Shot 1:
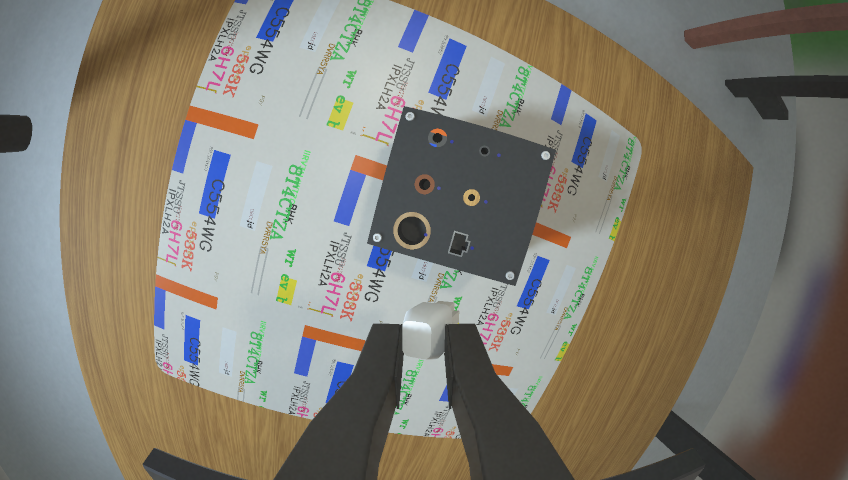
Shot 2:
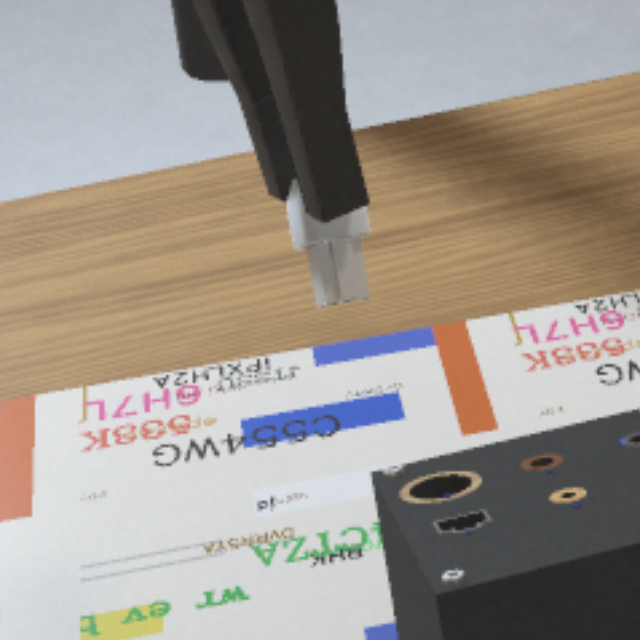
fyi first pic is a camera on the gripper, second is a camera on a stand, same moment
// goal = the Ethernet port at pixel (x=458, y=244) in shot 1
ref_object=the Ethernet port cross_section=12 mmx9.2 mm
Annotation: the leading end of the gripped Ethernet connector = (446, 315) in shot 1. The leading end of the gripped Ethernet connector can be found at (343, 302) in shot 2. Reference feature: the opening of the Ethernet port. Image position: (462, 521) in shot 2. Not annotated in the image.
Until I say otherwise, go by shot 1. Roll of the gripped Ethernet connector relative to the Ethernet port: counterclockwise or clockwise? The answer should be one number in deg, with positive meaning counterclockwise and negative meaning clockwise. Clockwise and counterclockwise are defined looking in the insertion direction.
15
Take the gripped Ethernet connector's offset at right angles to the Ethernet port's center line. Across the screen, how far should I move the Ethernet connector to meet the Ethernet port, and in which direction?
5.3 mm to the right
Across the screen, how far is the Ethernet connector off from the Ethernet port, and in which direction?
5.3 mm to the left
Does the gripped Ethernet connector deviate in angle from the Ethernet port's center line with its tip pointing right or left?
right
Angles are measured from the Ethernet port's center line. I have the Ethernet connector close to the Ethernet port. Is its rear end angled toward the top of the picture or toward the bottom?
Top
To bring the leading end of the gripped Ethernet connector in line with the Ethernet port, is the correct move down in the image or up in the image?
up
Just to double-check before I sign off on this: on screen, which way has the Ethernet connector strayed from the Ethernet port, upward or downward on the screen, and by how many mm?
Downward, 19.6 mm
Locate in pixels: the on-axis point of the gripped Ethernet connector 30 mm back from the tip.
(418, 338)
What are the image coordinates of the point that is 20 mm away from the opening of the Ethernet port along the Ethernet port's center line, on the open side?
(458, 250)
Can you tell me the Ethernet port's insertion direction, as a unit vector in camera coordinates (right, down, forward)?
[0.09, -0.15, 0.99]
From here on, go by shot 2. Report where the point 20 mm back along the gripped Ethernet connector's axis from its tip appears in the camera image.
(329, 222)
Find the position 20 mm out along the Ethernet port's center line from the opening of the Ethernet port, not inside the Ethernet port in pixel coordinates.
(450, 446)
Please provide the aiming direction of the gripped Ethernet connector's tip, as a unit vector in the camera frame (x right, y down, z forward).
[0.20, 0.97, -0.14]
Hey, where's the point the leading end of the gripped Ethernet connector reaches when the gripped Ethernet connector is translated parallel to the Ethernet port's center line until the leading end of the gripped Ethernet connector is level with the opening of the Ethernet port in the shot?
(383, 541)
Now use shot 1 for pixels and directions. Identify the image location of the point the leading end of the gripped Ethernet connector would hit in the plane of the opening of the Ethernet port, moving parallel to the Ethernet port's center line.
(448, 276)
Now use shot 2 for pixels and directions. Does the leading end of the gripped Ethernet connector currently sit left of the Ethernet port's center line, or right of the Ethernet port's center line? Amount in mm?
left, 20.1 mm
